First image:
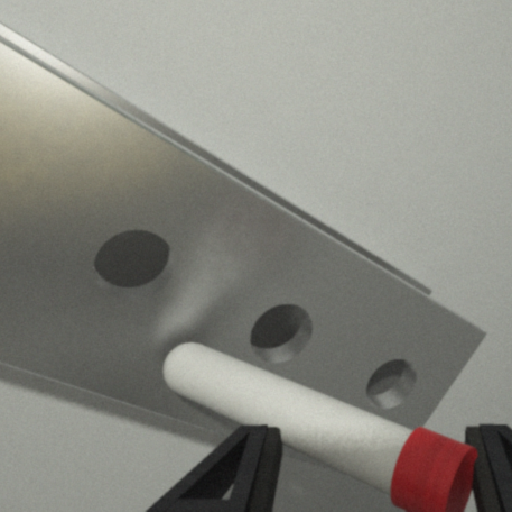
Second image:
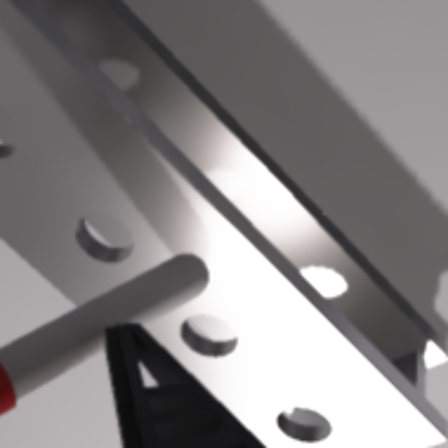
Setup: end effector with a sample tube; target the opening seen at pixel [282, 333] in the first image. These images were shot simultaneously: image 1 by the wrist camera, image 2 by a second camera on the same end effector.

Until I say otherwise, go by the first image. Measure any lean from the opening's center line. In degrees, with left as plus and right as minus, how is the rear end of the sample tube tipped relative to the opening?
-31°
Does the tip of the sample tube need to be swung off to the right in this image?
Yes.
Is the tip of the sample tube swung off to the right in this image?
No.
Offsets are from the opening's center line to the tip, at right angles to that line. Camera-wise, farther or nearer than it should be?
Nearer
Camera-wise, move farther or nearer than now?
Farther
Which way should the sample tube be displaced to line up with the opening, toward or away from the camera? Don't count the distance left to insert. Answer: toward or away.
away
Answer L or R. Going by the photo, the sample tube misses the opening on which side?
L
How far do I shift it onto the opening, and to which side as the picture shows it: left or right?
17.8 mm to the right
